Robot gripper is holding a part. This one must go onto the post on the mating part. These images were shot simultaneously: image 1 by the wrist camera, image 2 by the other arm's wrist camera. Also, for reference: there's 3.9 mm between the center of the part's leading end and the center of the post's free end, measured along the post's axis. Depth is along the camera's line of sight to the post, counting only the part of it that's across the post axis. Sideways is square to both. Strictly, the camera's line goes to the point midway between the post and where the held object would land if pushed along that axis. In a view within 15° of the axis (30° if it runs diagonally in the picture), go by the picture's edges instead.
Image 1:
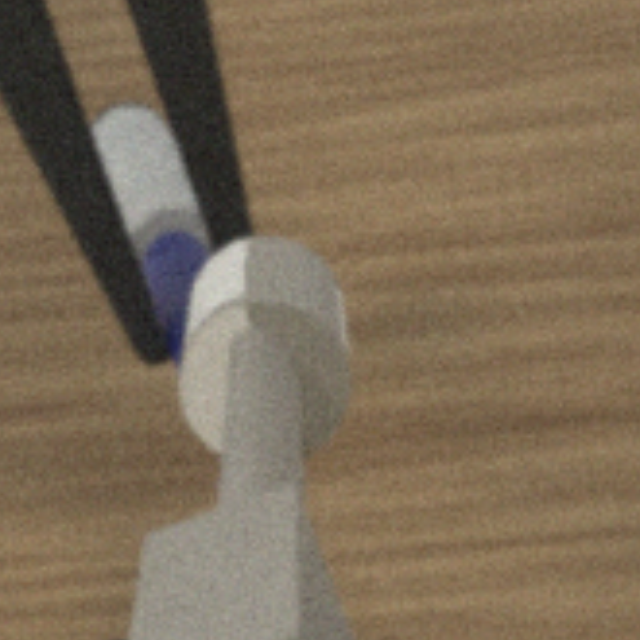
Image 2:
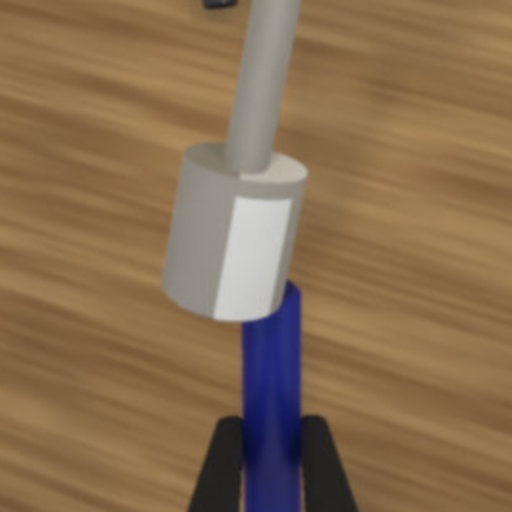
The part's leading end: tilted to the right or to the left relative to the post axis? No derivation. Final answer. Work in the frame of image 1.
Right
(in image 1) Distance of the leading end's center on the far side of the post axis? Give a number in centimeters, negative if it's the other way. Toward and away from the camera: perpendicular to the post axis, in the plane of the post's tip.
-0.7
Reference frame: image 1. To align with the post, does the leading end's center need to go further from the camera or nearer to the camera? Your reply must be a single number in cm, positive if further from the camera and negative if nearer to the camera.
+0.7
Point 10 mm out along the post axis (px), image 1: (248, 444)
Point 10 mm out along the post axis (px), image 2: (270, 211)
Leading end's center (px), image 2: (221, 290)
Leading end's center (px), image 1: (266, 309)
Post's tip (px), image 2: (271, 288)
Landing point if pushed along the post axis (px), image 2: (222, 323)
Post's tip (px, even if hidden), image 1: (231, 402)
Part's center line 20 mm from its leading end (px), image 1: (264, 413)
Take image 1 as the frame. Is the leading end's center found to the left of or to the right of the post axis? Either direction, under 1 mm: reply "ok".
Right
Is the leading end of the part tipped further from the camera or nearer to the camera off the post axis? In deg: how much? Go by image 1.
1° nearer
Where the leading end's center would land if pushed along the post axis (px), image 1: (259, 296)
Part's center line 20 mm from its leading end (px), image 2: (254, 116)
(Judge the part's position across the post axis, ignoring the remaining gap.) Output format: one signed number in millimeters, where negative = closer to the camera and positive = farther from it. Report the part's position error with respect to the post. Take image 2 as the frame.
-8
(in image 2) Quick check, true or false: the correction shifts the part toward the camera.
False
